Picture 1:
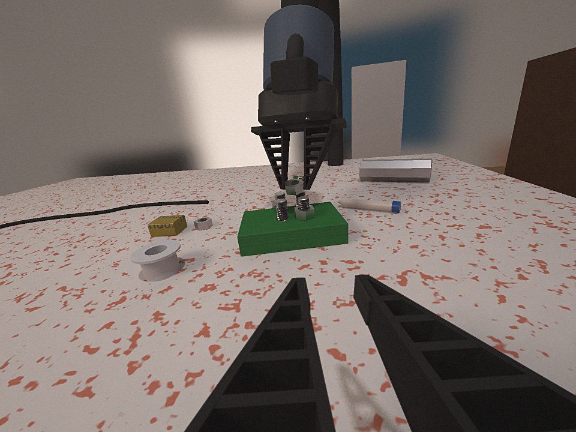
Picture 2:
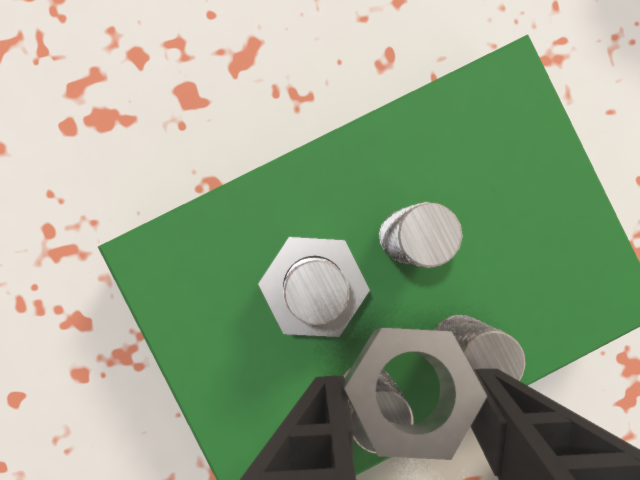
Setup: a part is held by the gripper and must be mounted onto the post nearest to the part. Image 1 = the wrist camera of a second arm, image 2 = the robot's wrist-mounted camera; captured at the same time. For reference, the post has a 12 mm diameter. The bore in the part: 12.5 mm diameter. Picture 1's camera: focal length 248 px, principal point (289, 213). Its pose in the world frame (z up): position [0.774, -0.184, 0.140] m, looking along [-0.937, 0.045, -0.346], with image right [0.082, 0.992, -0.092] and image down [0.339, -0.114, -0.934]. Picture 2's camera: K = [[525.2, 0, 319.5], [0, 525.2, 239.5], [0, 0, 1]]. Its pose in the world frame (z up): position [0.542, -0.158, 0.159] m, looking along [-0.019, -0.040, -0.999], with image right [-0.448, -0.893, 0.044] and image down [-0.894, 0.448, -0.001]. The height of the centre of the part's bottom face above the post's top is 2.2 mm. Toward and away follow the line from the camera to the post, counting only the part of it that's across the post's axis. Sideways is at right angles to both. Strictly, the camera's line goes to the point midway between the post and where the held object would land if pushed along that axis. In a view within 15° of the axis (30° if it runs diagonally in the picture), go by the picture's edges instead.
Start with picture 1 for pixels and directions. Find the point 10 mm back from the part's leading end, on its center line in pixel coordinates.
(293, 182)
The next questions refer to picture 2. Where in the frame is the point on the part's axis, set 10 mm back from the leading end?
(415, 392)
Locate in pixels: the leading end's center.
(404, 387)
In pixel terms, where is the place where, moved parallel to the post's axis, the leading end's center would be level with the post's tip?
(401, 384)
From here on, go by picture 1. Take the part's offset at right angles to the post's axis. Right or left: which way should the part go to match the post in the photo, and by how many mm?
Right, 5.9 mm
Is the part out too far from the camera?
No
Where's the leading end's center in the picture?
(294, 190)
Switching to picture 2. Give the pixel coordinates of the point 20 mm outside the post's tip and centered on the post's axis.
(404, 471)
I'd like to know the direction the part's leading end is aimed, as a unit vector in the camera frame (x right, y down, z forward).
[-0.02, 0.20, 0.98]
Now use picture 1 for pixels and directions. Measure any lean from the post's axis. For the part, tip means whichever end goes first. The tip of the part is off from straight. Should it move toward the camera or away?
toward
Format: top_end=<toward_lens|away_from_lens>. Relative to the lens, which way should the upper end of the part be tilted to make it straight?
top_end=away_from_lens
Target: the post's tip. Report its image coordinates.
(300, 191)
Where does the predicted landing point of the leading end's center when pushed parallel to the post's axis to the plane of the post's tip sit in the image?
(295, 192)
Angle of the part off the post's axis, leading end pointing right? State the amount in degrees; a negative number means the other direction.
3
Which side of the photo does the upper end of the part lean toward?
The left.
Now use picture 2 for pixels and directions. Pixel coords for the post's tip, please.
(381, 422)
